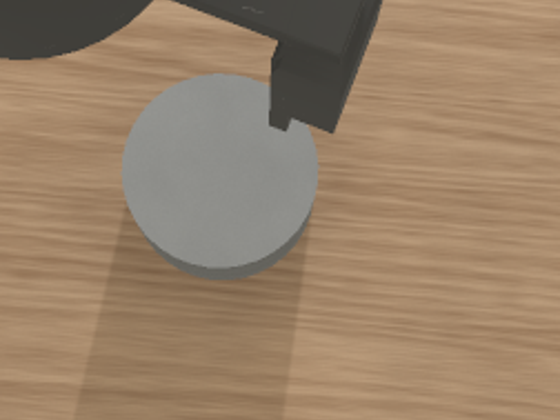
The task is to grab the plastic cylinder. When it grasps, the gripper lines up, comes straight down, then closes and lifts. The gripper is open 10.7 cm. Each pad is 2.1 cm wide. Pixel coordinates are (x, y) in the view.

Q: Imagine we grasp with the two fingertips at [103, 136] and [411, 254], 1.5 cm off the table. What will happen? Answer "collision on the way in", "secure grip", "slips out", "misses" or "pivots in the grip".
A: secure grip
